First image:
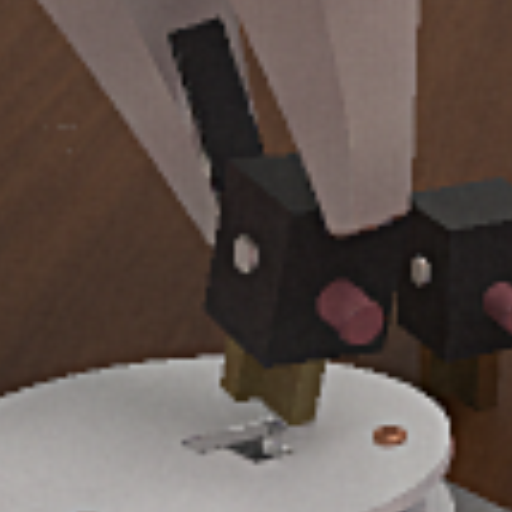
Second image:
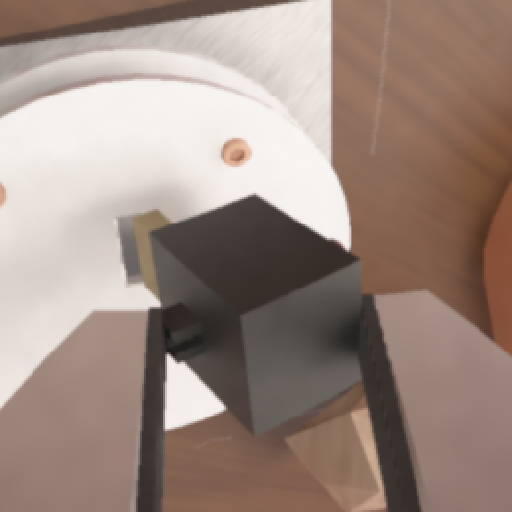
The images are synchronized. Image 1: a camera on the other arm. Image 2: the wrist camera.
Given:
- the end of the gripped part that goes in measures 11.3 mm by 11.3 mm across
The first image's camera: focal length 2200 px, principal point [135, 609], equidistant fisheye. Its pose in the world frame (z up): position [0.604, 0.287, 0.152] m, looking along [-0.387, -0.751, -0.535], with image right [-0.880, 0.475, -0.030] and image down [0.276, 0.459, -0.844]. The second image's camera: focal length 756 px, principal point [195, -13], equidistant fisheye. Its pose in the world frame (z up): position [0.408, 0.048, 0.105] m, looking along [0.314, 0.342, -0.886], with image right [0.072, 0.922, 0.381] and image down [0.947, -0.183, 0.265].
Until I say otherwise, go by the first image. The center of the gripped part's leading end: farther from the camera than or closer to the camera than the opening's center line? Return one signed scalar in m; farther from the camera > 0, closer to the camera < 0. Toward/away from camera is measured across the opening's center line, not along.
+0.0017
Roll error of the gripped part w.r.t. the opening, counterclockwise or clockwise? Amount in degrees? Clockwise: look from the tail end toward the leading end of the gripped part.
0°
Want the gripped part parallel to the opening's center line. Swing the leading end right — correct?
Yes
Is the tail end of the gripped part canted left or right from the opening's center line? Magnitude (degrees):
Right, 14°
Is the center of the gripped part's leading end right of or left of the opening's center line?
Right
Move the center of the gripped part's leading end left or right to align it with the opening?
Left
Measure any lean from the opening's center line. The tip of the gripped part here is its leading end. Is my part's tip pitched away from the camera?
Yes.
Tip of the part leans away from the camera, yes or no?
Yes
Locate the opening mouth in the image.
[249, 443]
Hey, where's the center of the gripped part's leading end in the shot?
[278, 404]
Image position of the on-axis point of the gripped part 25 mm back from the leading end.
[312, 229]
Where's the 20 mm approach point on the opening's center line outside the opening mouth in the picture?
[236, 294]
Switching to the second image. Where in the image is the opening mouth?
[164, 245]
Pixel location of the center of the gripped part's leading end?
[172, 237]
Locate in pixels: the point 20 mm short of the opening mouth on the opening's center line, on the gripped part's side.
[197, 335]
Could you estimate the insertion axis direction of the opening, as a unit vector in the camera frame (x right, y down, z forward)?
[-0.24, -0.29, 0.93]
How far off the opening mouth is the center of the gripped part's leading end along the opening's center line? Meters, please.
0.0044 m
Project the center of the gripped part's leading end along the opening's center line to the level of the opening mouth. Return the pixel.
[165, 220]
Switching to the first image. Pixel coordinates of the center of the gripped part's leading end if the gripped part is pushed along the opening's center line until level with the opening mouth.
[281, 436]
